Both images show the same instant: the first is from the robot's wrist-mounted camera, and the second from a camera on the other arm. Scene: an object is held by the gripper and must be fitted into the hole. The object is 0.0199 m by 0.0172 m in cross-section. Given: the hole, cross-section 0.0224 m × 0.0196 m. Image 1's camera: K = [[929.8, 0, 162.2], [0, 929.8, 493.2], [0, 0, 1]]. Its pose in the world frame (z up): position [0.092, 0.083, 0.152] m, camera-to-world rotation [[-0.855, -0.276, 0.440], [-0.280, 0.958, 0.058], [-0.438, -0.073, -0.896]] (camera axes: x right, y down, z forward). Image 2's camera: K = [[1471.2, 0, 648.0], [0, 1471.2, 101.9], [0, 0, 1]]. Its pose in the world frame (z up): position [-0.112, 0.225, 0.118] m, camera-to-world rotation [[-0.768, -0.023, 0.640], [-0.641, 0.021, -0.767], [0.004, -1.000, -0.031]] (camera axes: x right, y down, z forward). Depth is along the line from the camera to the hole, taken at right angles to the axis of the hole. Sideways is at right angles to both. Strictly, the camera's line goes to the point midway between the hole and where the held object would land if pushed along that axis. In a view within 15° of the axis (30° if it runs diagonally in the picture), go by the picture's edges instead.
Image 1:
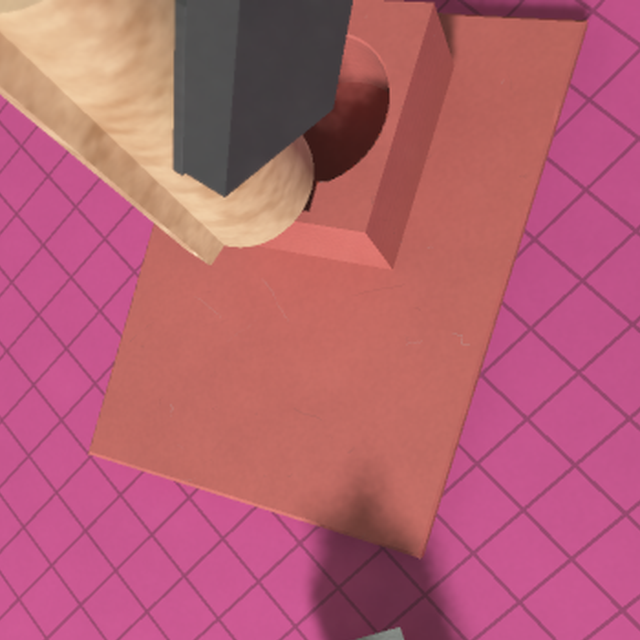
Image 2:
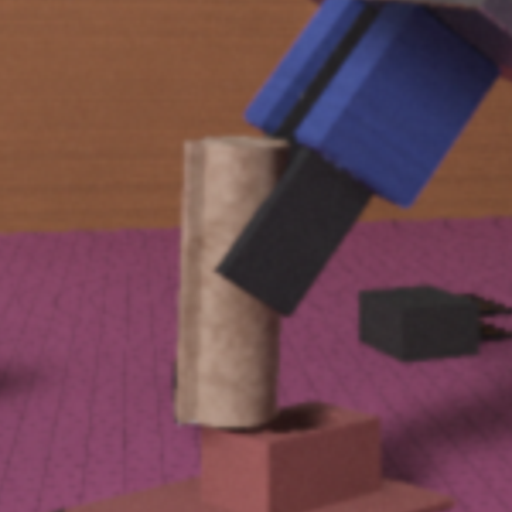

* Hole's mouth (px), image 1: [311, 109]
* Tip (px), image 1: [247, 180]
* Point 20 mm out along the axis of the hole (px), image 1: [257, 27]
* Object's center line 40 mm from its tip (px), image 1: [115, 16]
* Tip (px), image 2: [234, 414]
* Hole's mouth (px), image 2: [292, 420]
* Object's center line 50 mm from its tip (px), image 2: [243, 173]
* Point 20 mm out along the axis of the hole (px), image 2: [291, 325]
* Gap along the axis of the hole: 3 mm
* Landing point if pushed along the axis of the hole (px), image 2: [234, 426]
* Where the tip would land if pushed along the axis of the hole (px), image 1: [254, 188]
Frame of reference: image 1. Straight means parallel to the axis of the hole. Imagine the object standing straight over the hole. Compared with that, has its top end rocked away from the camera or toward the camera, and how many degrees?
Toward the camera, 3 degrees.
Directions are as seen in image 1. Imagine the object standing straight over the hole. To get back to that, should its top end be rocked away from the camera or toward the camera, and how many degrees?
Away from the camera, 3 degrees.
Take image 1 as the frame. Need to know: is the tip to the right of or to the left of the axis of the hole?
Left
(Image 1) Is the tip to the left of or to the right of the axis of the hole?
Left
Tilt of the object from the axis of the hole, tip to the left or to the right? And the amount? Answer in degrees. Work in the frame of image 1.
Left, 2 degrees
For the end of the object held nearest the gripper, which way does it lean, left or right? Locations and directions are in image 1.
right
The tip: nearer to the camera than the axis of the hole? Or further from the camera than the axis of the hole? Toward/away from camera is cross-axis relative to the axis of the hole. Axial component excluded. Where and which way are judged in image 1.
Nearer
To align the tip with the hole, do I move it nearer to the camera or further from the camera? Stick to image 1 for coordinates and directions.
Further
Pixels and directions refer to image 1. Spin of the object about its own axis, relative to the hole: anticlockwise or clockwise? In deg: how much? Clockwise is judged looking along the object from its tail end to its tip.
Clockwise, 19 degrees
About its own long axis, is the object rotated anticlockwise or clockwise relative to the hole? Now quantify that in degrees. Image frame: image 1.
Clockwise, 19 degrees
